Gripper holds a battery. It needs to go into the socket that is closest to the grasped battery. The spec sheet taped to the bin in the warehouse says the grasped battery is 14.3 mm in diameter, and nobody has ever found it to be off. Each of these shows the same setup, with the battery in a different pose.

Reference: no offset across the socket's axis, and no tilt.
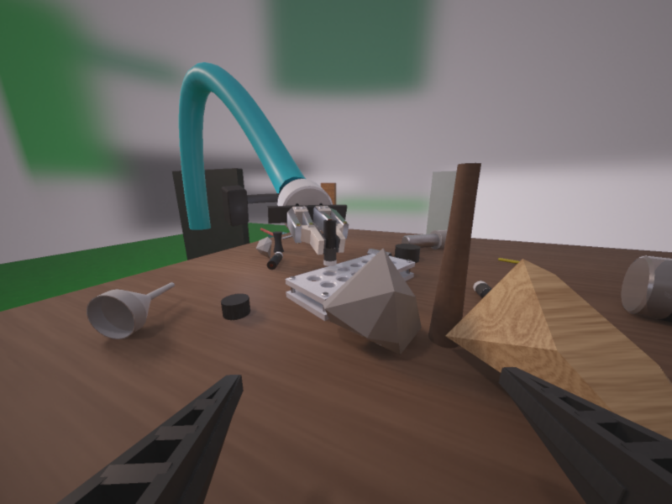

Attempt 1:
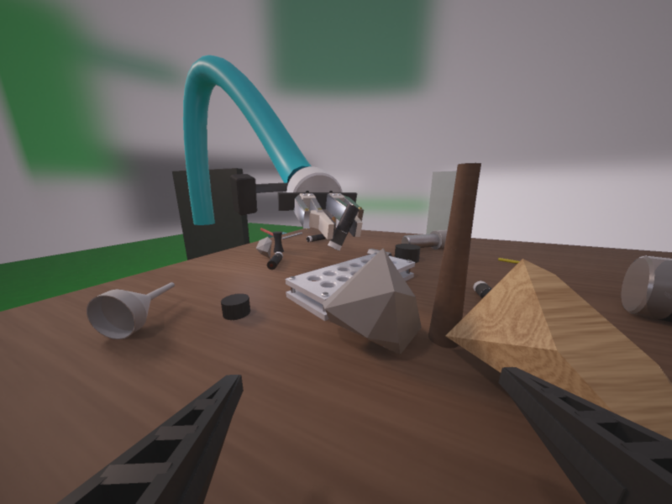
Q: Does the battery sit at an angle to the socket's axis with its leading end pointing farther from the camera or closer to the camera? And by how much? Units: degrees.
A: closer, 11°
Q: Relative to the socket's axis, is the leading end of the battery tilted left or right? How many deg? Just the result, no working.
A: left, 26°
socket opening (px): [330, 273]
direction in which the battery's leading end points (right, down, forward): [-0.43, 0.90, 0.05]

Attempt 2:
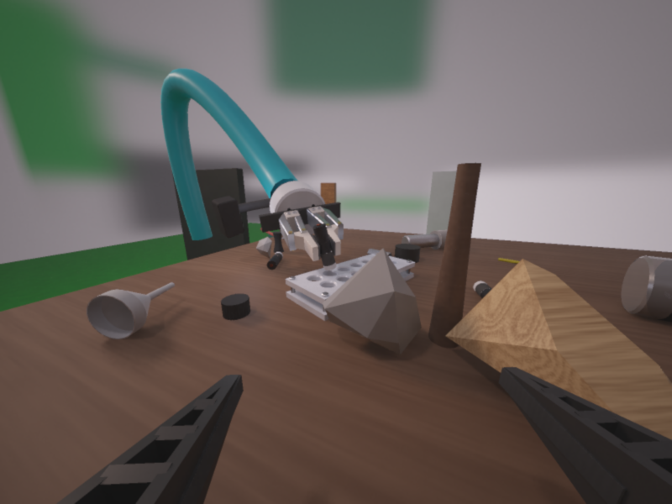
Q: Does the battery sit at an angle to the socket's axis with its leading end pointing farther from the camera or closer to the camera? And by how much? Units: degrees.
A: farther, 5°
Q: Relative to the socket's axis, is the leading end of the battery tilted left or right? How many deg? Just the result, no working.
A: right, 14°
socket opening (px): [330, 273]
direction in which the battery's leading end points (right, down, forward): [0.23, 0.91, 0.34]
